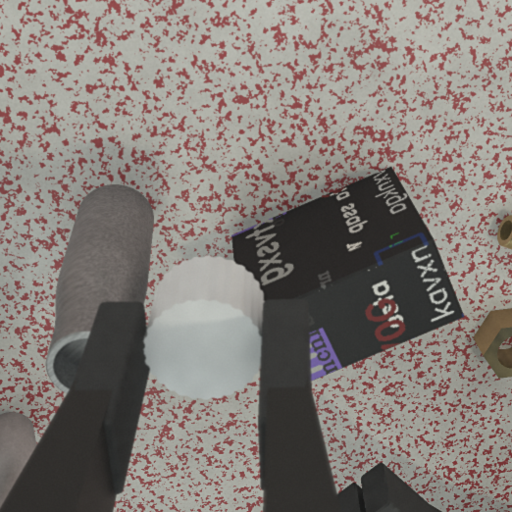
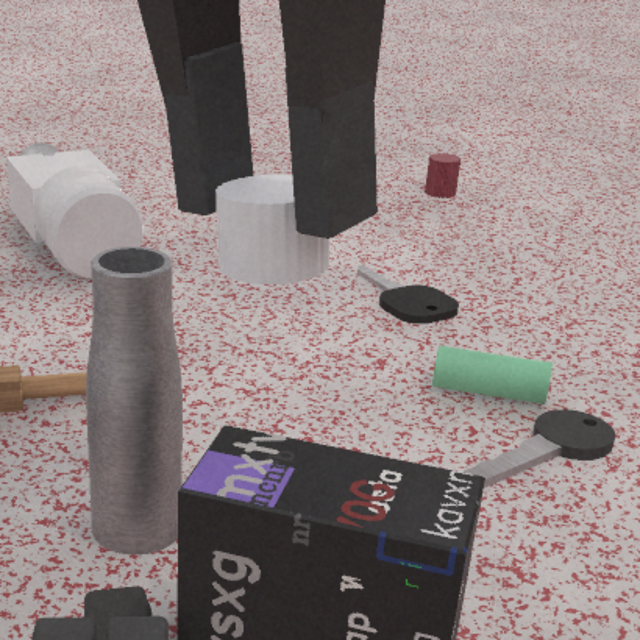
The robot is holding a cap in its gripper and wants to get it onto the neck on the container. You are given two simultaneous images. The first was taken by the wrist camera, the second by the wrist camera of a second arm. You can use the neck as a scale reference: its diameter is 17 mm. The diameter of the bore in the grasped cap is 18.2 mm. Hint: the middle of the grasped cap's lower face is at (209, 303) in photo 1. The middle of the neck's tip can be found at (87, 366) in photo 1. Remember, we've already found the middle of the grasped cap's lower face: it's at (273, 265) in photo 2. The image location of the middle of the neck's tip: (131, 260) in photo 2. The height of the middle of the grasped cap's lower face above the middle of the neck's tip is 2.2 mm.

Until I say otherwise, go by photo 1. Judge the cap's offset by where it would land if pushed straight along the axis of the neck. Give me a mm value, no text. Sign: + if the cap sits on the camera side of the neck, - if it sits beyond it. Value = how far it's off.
18.5

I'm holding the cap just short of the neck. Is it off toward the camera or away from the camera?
It's off toward the camera.

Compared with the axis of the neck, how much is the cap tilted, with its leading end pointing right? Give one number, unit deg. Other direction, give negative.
5

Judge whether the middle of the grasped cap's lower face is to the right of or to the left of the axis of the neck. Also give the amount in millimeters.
right, 23.9 mm
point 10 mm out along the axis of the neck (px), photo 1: (80, 397)
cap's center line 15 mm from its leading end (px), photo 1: (204, 347)
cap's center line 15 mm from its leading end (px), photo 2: (272, 193)
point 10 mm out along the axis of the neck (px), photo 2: (130, 214)
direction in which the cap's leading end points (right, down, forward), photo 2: [0.04, 0.89, 0.45]
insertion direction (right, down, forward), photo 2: [-0.02, 0.86, 0.51]
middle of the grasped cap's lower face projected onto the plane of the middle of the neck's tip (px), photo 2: (273, 275)
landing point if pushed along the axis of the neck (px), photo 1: (209, 297)

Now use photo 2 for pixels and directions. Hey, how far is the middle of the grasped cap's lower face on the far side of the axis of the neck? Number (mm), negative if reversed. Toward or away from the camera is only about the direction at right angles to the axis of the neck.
-6.8
